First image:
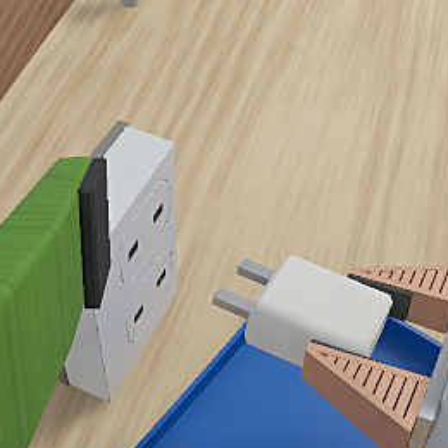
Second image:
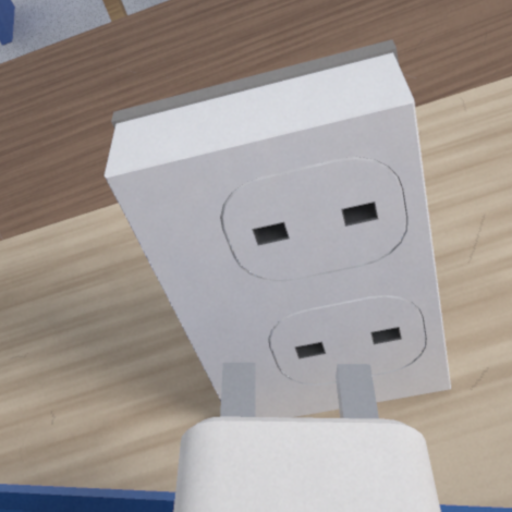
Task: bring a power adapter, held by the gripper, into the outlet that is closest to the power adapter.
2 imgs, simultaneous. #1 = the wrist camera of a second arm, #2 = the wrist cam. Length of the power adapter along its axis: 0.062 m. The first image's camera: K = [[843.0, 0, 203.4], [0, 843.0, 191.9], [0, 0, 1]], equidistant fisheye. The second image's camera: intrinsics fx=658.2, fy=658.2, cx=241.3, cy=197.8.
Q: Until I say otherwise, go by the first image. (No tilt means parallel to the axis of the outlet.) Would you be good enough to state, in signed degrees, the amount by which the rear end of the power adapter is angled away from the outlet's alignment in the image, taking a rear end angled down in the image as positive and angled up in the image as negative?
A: +2°
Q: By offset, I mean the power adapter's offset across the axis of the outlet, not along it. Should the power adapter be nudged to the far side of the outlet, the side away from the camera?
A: Yes
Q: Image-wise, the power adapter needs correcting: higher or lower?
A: Higher
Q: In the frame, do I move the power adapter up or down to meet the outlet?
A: up
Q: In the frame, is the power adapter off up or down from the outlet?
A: down
